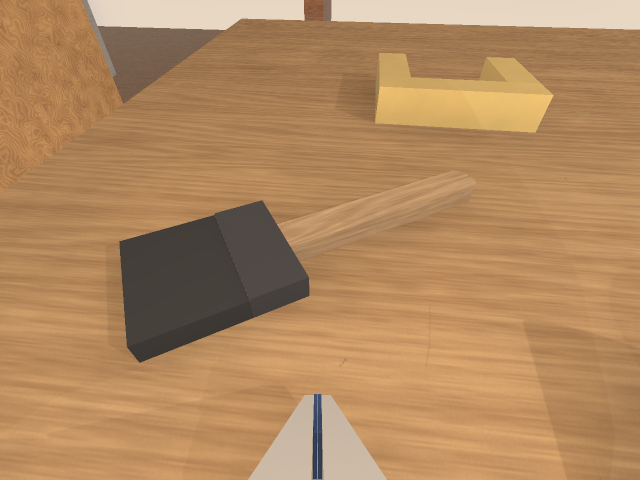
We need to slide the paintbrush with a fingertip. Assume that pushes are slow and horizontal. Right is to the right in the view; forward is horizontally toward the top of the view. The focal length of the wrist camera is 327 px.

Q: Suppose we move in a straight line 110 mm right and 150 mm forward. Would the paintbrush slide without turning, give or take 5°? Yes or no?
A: Yes

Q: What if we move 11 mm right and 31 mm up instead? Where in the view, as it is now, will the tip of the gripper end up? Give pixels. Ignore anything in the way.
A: [359, 370]
